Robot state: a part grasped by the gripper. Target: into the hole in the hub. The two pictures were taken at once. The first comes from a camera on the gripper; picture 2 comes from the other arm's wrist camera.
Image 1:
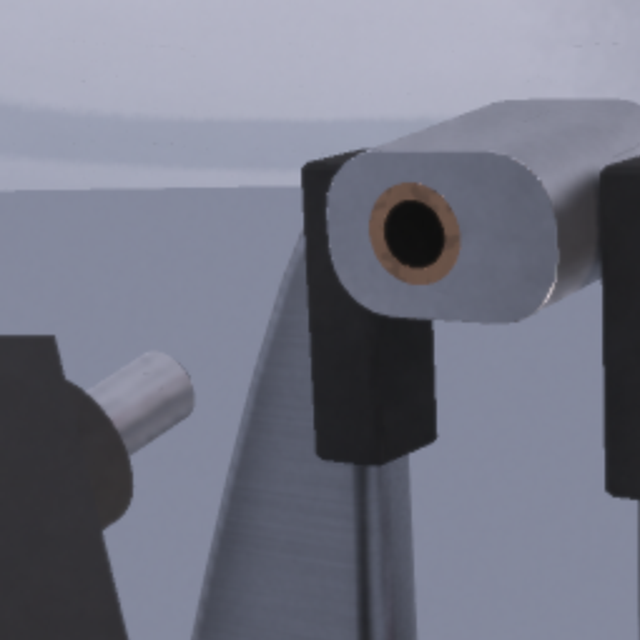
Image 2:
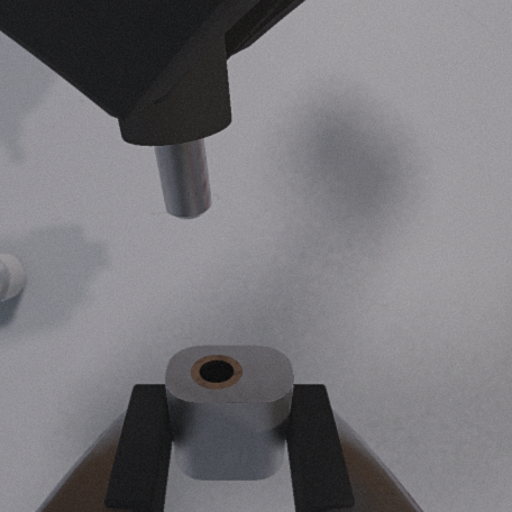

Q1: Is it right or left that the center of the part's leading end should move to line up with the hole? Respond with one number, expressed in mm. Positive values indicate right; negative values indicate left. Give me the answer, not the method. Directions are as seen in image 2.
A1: +2.9

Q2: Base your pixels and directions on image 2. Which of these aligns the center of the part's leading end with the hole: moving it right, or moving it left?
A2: Right

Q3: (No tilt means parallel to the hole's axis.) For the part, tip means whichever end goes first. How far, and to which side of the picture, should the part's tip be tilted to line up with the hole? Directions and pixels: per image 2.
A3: 5° to the left

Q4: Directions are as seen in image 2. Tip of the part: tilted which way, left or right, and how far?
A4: 5° to the right

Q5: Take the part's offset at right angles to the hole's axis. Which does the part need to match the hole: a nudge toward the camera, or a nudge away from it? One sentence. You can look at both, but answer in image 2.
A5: It needs a nudge away from the camera.

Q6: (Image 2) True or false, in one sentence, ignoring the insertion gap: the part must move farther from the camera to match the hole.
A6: True, it must move farther from the camera.

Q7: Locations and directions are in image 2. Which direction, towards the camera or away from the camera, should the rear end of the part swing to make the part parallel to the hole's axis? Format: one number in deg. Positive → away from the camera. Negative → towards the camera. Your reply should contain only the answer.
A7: +9

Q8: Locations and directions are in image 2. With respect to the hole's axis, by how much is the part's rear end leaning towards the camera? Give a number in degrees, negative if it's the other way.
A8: +9
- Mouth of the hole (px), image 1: (414, 234)
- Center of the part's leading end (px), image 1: (172, 380)
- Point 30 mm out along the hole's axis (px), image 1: (184, 335)
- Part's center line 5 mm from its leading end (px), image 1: (126, 411)
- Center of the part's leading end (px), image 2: (189, 211)
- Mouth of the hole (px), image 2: (216, 371)
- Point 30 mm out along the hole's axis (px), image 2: (212, 190)
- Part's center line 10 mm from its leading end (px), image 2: (177, 133)
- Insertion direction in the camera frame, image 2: [0.00, 0.79, 0.62]
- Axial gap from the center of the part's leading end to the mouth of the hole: 28.7 mm
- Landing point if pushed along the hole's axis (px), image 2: (199, 388)
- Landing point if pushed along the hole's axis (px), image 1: (390, 280)
